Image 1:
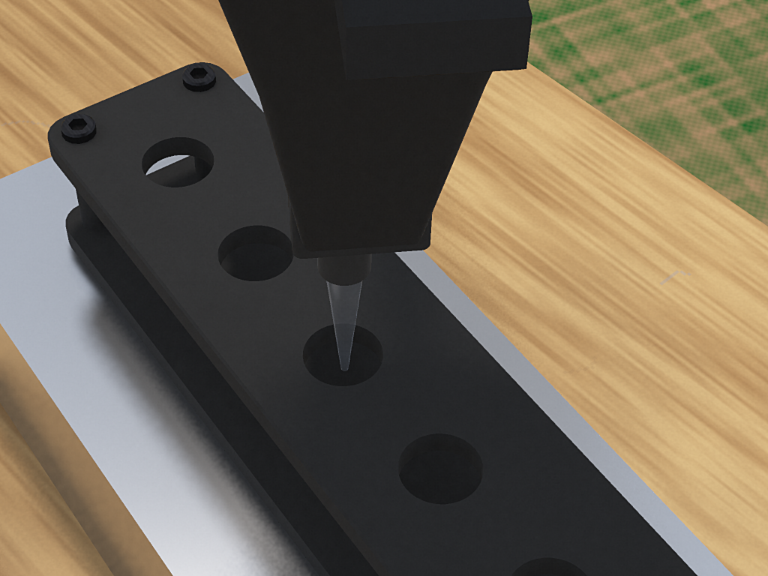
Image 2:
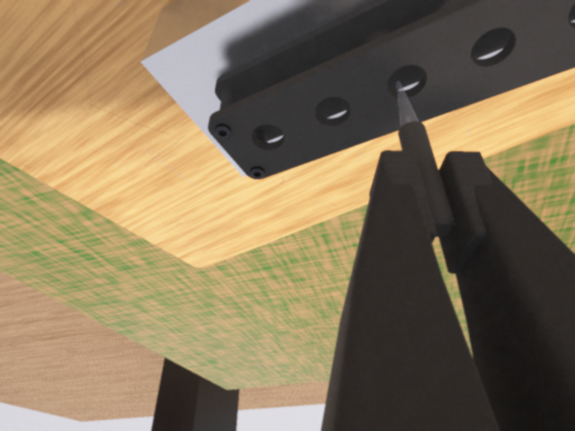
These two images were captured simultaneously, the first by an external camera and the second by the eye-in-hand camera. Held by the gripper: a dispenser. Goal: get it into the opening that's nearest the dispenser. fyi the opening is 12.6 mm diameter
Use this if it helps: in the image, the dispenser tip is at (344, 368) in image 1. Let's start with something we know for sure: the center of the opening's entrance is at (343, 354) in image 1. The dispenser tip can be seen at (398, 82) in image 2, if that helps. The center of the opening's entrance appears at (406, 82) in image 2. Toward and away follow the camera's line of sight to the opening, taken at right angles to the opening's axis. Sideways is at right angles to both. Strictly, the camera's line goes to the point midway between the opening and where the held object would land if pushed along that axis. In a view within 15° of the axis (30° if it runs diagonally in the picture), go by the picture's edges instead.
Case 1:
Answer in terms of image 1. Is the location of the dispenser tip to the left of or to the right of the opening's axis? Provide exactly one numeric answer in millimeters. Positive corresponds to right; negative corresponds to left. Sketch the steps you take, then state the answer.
Tip at (344, 368), opening at (343, 354)
Gap along the axis ≈ 0.2 mm
Pushed straight in, it lands at (344, 369)
Its miss has a component of 1.5 px right
Scale that way ≈ 6.44 px/mm
Offset = 1.5 / 6.44 = 0.2 mm
Final answer: 0.2

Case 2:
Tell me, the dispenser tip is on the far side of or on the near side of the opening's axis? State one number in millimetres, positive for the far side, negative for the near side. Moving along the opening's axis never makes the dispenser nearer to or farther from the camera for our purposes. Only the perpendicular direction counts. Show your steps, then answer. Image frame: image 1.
Image 1: tip at (344, 368), opening at (343, 354)
Image 2: tip at (398, 82), opening at (406, 82)
Let g be the gap along the axis, d the offset away from image 1's camera, and s the offset to the right in image 1
s ≈ 0.2 mm
In image 1 it looks -2.2 mm out along the axis: 0.63 g + 0.78 d = -2.2
In image 2 it looks -2.6 mm across the axis (right is positive): 0.84 d - 0.54 s = -2.6
Solving: g = 0.2 mm, d = -3.0 mm
Final answer: -3.0

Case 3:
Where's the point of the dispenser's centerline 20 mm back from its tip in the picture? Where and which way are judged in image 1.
(344, 282)

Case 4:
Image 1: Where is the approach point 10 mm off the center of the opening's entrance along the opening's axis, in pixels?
(342, 312)

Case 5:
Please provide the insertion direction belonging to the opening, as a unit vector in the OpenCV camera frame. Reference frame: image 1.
[-0.01, 0.66, 0.75]

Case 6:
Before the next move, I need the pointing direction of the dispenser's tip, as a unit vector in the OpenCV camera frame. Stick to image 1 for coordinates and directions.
[-0.02, 0.66, 0.75]

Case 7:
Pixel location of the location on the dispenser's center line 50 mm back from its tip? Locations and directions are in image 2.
(431, 203)

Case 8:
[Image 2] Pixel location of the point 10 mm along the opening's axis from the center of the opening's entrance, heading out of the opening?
(412, 101)

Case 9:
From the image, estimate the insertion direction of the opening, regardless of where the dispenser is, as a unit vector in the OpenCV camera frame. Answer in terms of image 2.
[0.00, -0.80, 0.60]

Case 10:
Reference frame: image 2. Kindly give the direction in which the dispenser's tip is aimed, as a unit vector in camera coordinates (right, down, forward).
[0.00, -0.80, 0.60]

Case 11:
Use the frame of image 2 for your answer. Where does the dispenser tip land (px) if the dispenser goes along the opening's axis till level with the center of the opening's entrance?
(398, 82)

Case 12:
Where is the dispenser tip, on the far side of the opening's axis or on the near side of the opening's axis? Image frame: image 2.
Near side
